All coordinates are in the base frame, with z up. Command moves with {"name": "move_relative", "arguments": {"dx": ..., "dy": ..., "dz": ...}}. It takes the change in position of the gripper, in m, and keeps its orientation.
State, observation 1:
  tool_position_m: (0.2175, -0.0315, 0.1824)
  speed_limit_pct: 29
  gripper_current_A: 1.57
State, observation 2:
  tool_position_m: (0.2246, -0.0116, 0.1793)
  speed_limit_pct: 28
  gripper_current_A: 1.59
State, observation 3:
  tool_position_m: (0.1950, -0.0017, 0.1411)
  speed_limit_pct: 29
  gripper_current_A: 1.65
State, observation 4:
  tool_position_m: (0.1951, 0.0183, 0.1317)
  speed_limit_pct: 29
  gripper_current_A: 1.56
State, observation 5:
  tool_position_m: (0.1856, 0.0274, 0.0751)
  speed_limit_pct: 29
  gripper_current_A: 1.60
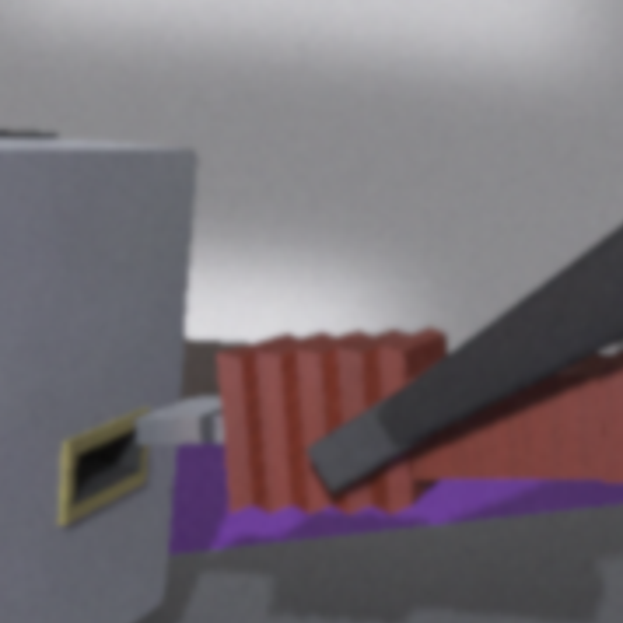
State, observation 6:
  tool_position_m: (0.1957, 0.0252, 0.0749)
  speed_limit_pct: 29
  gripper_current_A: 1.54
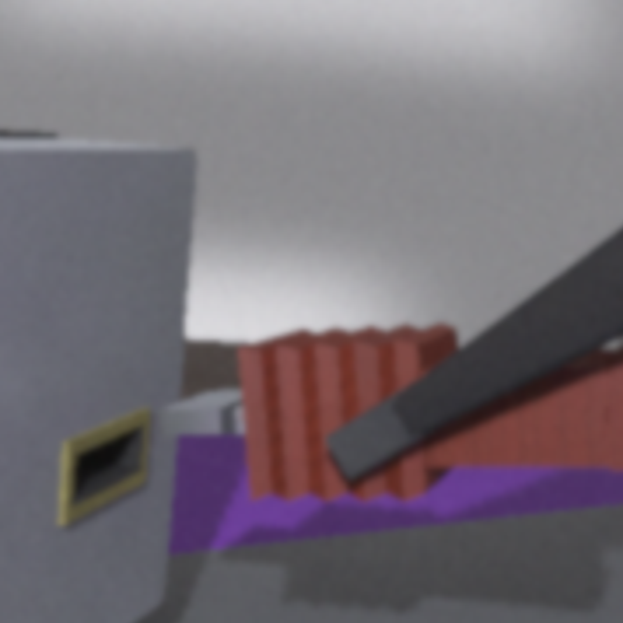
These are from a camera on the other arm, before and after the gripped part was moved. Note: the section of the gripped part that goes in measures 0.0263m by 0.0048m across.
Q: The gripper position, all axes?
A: (0.1957, 0.0252, 0.0749)
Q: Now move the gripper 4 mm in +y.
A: {"name": "move_relative", "arguments": {"dx": 0.0000, "dy": 0.0040, "dz": 0.0000}}
